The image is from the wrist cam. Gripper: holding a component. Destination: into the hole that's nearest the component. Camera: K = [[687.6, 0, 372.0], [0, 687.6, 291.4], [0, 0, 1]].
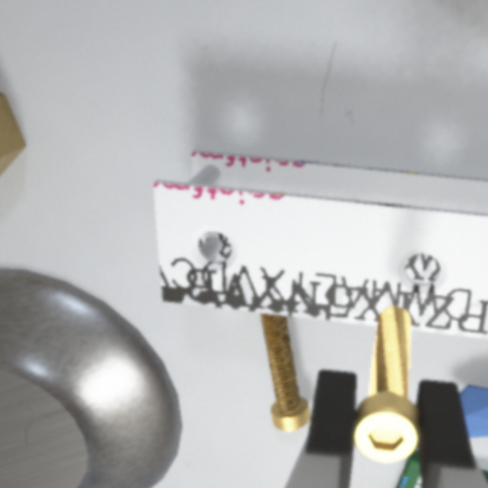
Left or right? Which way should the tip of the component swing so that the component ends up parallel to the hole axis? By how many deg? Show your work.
Tip at (394, 319)
30 mm back along its center line: (389, 390)
If it were straight, that would be at (383, 391)
The difference has a component of 5.9 px right
At about 4.96 px/mm, that's 5.9 / 4.96 = 1.2 mm
Its back end leans asin(1.2 / 30) = 2° that way, so its tip points left
Answer: Right, 2°
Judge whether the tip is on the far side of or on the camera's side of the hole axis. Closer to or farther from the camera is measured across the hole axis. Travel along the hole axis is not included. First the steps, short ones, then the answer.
Tip at (394, 319), hole at (422, 271)
Gap along the axis ≈ 10.1 mm
Pushed straight in, it lands at (397, 300)
Its miss has a component of 31.8 px away from the camera
Scale that way ≈ 3.58 px/mm
Offset = 31.8 / 3.58 = 8.9 mm
Answer: Far side
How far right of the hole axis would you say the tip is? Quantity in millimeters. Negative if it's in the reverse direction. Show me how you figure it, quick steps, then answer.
Tip at (394, 319), hole at (422, 271)
Gap along the axis ≈ 10.1 mm
Pushed straight in, it lands at (397, 300)
Its miss has a component of 21.9 px left
Scale that way ≈ 4.0 px/mm
Offset = 21.9 / 4.0 = 5.5 mm
Answer: -5.5
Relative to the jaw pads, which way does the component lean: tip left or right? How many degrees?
Right, 3°
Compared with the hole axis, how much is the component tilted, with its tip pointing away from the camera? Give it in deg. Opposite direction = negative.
1
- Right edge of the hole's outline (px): (440, 273)
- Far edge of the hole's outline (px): (420, 287)
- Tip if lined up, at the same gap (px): (421, 289)
